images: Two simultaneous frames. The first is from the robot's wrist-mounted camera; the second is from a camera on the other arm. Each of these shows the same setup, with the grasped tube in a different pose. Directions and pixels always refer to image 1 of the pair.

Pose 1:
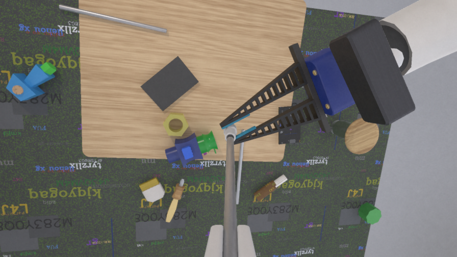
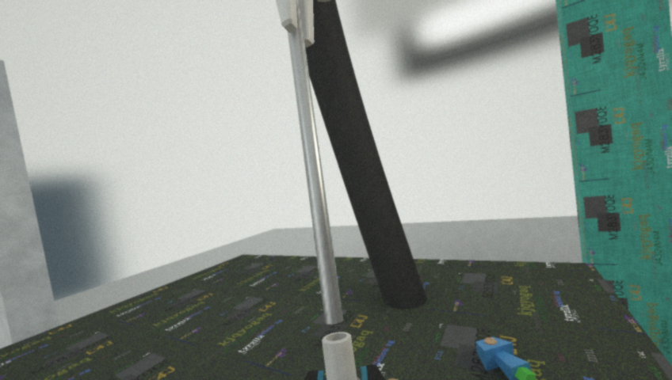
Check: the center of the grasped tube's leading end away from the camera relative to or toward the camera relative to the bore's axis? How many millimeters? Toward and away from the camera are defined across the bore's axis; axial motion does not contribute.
0 mm

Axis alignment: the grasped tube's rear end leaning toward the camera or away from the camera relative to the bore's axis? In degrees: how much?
0 deg

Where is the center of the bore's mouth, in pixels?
(230, 137)

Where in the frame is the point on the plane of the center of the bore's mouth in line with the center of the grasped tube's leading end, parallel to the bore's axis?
(230, 137)

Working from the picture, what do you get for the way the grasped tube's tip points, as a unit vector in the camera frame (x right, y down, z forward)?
[0.00, -0.32, 0.95]

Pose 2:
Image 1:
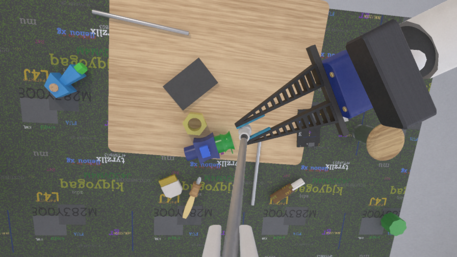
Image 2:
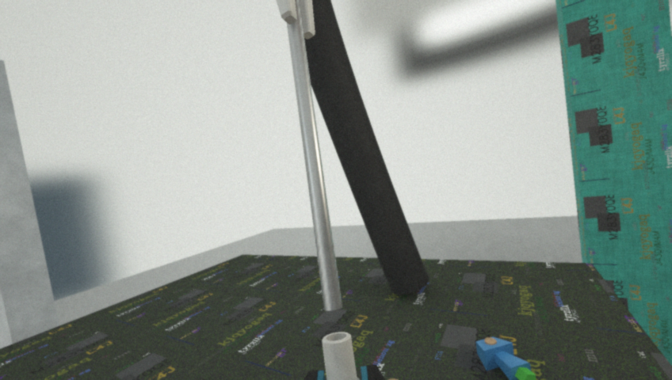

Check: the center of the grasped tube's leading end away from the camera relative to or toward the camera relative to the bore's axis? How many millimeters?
0 mm

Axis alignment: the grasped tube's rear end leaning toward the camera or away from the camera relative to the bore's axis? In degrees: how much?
0 deg

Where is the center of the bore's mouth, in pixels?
(244, 137)

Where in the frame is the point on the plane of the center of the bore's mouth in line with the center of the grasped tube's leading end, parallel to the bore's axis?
(244, 137)

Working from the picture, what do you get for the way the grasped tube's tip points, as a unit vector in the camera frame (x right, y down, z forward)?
[0.10, -0.31, 0.95]

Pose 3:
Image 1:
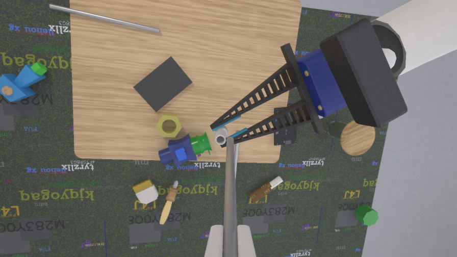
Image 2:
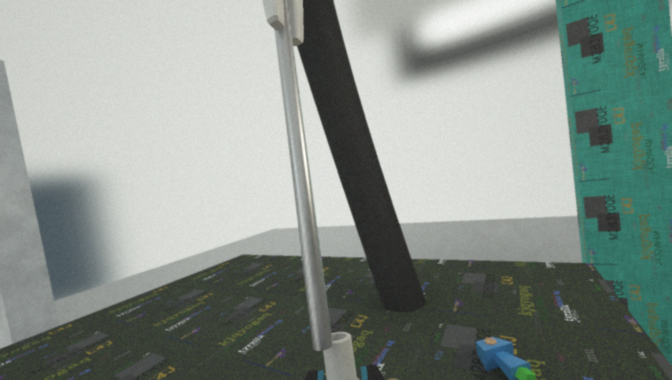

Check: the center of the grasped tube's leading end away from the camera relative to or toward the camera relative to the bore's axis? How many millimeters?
Toward, 1 mm

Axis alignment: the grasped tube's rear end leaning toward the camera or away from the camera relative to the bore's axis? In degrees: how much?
0 deg

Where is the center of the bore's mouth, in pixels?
(220, 139)

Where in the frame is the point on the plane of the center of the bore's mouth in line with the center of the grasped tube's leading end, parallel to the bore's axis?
(230, 139)

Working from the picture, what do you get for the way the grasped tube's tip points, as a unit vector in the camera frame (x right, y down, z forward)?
[0.00, -0.32, 0.95]

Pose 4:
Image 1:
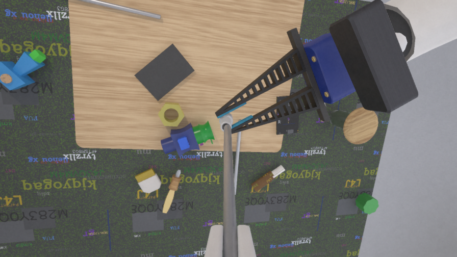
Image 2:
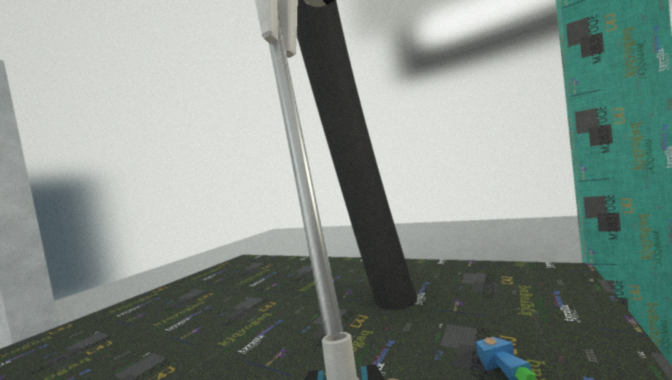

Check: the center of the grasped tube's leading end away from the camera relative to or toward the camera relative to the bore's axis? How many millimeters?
0 mm

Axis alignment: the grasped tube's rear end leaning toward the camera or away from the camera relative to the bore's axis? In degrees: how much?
Away, 4 deg

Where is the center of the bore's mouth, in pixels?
(225, 127)

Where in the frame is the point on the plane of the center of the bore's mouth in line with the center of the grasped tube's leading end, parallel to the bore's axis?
(227, 126)

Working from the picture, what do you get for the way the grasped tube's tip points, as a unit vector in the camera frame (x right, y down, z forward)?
[-0.02, -0.41, 0.91]
